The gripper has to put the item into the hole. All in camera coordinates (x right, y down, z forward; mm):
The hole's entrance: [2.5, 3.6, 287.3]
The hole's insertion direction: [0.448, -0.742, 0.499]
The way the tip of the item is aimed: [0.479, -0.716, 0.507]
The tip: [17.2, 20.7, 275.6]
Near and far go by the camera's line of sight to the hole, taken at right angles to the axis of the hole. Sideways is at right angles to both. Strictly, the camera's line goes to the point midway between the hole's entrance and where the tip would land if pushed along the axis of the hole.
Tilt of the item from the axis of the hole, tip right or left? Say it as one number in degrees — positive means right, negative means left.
2
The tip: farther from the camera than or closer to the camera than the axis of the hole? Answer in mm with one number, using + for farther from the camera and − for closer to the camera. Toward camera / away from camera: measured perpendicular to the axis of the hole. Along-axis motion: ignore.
-5
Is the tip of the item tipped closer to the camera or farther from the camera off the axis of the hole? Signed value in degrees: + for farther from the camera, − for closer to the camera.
1
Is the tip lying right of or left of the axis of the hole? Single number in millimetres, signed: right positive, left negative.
22
